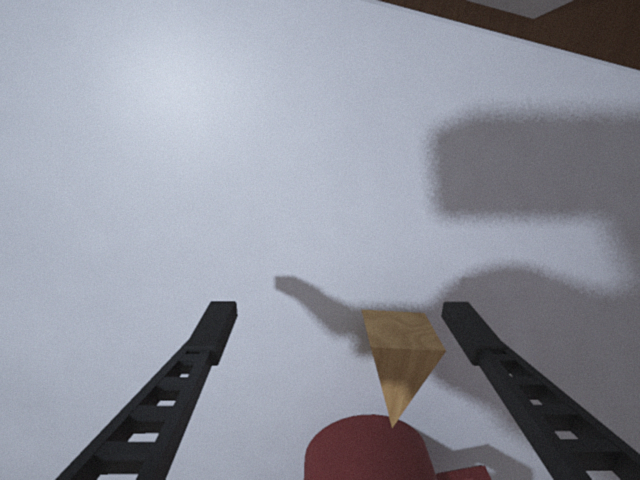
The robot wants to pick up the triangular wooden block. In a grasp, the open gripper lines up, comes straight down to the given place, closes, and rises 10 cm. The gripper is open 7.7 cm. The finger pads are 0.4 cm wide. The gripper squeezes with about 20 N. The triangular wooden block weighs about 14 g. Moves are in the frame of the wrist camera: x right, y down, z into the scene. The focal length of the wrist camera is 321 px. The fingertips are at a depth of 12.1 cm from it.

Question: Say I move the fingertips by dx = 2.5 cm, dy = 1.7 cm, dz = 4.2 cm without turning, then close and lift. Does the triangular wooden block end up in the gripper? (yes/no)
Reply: yes
